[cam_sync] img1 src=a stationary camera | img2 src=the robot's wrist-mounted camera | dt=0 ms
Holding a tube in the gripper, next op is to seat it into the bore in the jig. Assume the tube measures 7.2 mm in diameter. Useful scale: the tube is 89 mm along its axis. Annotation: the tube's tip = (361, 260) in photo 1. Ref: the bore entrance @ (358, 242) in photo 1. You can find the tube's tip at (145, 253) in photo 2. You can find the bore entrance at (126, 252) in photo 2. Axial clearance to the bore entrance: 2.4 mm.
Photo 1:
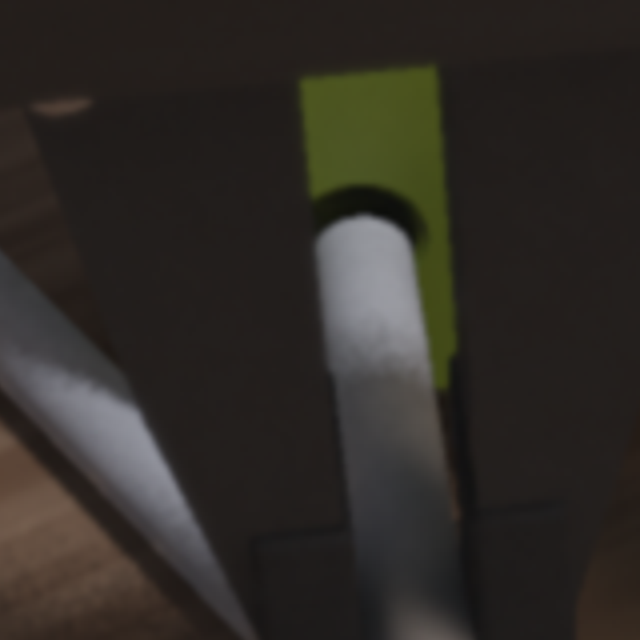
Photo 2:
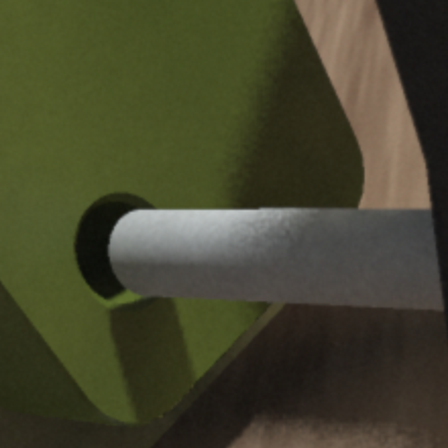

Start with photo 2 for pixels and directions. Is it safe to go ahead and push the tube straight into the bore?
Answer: Yes. It's lined up and straight, so slide it straight in.
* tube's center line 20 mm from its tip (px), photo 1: (384, 415)
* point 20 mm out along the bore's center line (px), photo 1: (381, 395)
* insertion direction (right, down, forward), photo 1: [-0.27, -0.55, 0.79]
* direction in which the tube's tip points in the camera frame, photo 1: [-0.27, -0.55, 0.79]
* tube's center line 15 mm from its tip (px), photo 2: (277, 256)
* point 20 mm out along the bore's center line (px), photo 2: (302, 256)
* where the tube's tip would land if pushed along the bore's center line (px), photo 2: (126, 252)
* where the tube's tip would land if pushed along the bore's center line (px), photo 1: (358, 242)
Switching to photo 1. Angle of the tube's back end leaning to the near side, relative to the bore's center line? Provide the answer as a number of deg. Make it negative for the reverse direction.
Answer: 0
